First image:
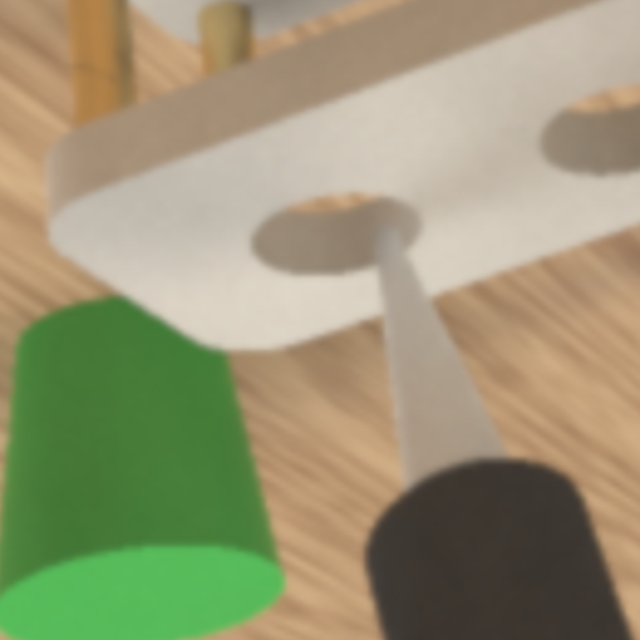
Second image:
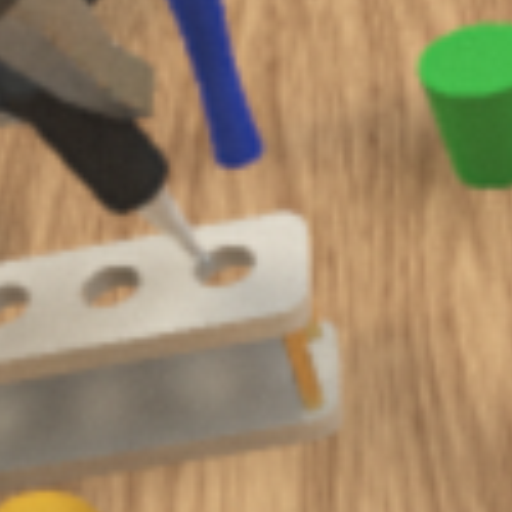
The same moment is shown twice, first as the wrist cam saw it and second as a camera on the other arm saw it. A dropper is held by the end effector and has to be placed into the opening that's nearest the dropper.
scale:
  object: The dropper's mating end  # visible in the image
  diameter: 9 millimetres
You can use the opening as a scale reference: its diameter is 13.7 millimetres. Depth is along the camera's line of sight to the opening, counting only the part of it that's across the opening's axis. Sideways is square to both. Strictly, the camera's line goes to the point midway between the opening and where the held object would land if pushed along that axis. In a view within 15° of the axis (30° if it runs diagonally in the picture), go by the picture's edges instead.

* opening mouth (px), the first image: (337, 236)
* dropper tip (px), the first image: (384, 232)
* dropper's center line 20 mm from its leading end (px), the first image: (438, 412)
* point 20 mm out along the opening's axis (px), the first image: (368, 470)
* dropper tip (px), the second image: (207, 263)
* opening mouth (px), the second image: (224, 265)
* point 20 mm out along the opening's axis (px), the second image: (200, 191)
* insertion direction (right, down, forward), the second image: [0.12, 0.78, 0.62]
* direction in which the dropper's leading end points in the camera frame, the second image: [0.29, 0.53, 0.79]
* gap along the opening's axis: 0.5 mm
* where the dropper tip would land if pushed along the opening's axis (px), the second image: (208, 265)
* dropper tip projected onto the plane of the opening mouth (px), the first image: (383, 227)

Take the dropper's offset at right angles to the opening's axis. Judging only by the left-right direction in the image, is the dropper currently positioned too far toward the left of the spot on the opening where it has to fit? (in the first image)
No

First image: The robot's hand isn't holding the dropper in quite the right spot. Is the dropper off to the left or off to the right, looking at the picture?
It's off to the right.

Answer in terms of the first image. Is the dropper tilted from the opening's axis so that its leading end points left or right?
left

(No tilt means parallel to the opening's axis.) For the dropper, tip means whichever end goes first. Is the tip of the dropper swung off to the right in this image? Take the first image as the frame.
No.

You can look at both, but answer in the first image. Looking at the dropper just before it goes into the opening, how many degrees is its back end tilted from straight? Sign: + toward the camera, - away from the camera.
+19°

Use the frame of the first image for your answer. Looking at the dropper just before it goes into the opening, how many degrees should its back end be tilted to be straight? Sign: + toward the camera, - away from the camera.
-19°

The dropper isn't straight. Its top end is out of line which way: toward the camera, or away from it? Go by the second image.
toward

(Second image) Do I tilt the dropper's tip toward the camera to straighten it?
Yes.
